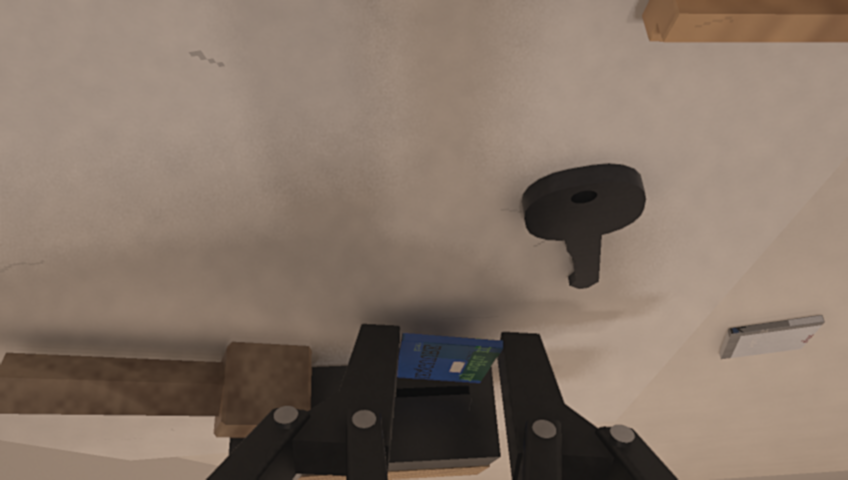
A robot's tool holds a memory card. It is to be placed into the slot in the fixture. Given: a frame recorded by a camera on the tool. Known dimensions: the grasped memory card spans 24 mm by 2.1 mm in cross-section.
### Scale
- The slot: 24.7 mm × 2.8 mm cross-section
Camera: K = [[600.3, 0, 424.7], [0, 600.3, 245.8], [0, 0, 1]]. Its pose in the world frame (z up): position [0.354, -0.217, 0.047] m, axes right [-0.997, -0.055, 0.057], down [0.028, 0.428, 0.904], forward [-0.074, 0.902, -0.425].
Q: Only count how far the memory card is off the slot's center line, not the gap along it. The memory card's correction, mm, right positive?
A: -1 mm

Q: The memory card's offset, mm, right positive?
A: 1 mm
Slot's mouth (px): (429, 391)

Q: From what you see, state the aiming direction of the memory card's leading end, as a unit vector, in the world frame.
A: [0.04, 1.00, 0.03]
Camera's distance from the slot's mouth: 18.8 cm

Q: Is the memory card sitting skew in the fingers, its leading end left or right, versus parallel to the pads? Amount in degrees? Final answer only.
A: Left, 4 degrees

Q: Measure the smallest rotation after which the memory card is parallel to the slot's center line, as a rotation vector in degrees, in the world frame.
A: [-2, 0, 2]

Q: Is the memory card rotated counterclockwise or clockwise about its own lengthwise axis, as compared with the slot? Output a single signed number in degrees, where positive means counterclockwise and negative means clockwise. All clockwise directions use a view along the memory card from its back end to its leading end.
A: -6

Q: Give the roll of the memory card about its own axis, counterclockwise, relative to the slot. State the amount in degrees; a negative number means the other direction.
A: -6
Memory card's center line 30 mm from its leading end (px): (451, 343)

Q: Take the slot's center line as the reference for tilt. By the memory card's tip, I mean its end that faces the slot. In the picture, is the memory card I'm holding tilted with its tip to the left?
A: Yes

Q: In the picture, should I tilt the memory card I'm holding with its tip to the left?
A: No
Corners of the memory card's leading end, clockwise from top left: (395, 369), (479, 375), (479, 383), (395, 377)
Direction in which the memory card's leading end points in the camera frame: [-0.09, 0.46, 0.88]

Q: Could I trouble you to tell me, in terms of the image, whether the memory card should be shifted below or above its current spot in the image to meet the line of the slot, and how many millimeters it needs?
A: Below, 1 mm

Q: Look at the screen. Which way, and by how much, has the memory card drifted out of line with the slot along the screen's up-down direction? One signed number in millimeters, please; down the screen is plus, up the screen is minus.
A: -1 mm

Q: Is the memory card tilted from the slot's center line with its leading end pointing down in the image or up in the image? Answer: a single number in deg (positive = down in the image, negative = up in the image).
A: 2
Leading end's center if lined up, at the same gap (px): (432, 380)
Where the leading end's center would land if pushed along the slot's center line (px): (434, 388)
